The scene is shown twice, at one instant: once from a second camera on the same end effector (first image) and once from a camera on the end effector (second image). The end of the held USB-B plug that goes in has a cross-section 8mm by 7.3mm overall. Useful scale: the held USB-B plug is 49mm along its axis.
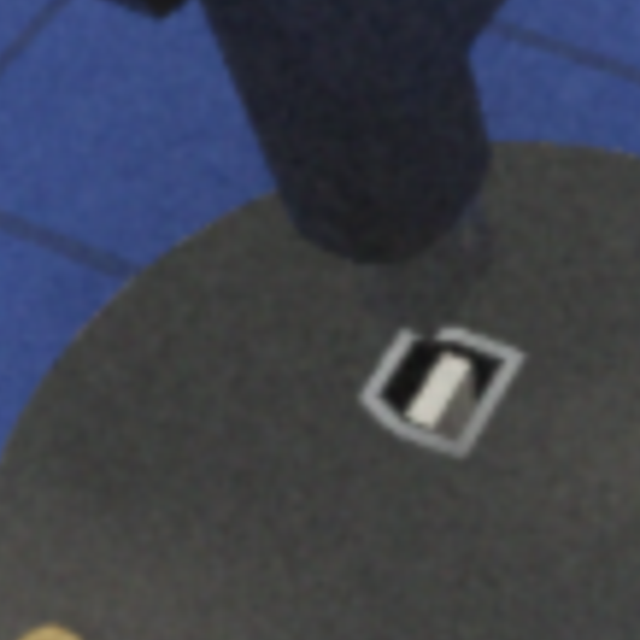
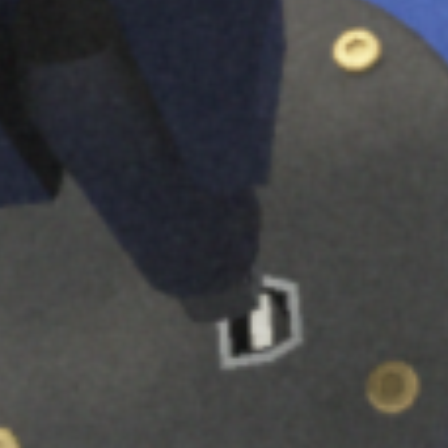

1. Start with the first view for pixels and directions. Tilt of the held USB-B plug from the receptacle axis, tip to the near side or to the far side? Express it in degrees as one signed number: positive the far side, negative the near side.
4
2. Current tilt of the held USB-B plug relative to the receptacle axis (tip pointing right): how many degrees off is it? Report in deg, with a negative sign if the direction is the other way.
6
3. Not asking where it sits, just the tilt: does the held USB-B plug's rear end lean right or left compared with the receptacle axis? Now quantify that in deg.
Left, 6 deg
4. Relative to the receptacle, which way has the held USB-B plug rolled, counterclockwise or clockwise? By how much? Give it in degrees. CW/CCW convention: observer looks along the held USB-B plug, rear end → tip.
Clockwise, 7 deg
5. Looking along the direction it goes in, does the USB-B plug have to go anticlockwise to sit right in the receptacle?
Yes
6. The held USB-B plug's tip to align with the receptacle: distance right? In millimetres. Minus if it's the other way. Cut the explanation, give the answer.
0.1
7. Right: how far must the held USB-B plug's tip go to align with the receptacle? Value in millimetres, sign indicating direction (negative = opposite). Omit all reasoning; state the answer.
0.1
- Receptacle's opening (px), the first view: (437, 383)
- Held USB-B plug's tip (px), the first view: (423, 281)
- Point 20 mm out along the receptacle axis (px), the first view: (415, 216)
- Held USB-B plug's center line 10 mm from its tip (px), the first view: (396, 199)
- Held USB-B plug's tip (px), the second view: (229, 287)
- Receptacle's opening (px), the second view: (258, 319)
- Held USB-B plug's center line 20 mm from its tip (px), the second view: (180, 200)
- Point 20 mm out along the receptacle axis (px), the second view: (210, 268)
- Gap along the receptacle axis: 12.9 mm
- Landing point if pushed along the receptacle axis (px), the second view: (258, 318)
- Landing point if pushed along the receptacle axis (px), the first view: (437, 384)
